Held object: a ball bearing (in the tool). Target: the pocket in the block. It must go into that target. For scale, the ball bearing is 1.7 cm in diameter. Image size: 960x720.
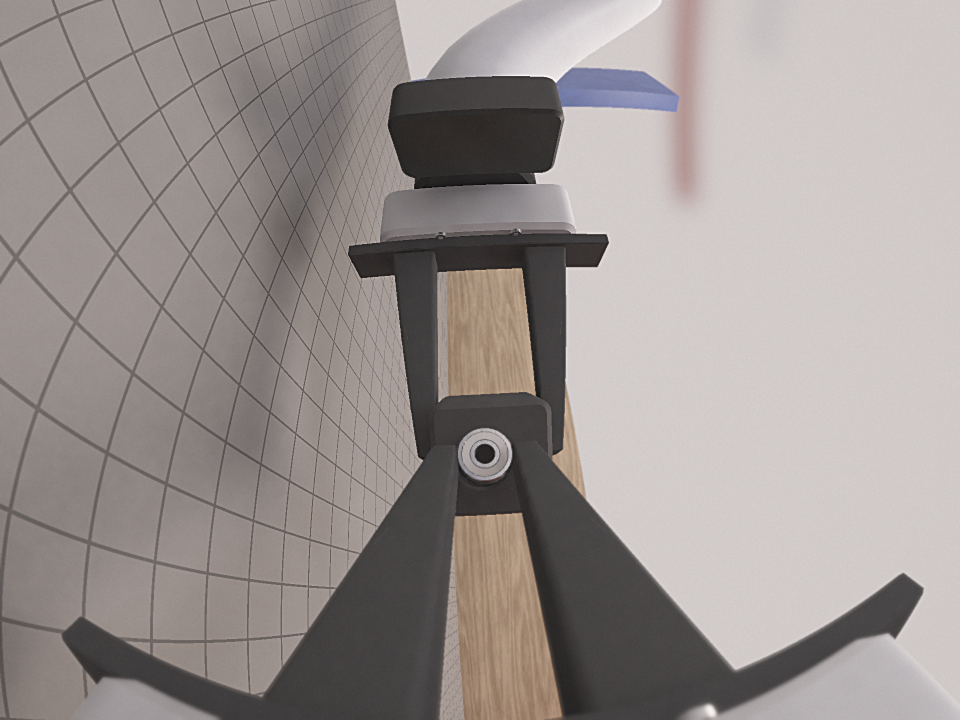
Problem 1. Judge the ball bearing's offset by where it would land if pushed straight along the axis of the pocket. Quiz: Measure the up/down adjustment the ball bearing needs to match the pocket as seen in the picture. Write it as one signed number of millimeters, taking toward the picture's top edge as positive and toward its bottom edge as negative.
-3 mm
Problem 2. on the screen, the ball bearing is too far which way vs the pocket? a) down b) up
b
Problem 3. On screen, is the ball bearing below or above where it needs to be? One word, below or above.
above
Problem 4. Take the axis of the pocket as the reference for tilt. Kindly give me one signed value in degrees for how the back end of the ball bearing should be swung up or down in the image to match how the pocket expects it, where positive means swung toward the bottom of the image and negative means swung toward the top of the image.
+28°
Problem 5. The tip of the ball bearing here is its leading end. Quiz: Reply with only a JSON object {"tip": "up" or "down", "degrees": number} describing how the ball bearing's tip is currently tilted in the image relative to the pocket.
{"tip": "down", "degrees": 28}
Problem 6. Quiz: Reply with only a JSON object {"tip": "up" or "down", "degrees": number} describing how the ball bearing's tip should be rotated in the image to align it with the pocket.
{"tip": "up", "degrees": 28}
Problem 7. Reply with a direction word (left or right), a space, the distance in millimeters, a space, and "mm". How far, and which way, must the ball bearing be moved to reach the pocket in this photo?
left 1 mm
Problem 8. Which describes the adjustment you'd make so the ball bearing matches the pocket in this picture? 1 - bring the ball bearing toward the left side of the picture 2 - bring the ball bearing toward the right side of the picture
1
